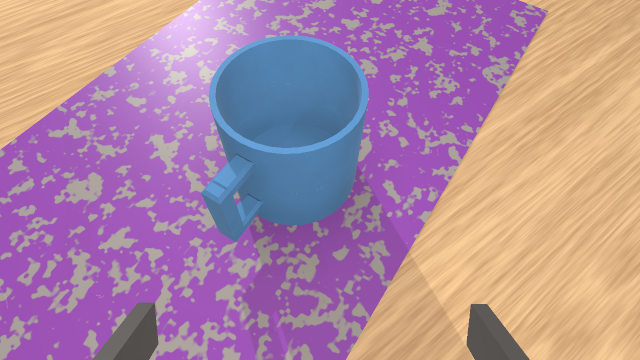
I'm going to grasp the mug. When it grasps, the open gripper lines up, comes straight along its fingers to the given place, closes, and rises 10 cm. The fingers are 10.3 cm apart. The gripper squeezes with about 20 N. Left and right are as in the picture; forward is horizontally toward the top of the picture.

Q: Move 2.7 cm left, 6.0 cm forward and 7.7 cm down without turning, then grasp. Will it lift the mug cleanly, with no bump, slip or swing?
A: No

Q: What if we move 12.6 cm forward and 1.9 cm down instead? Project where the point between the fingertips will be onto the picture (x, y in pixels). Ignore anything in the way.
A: [315, 84]

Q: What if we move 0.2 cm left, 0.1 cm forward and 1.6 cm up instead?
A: [306, 309]

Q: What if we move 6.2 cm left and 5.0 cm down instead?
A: [169, 347]
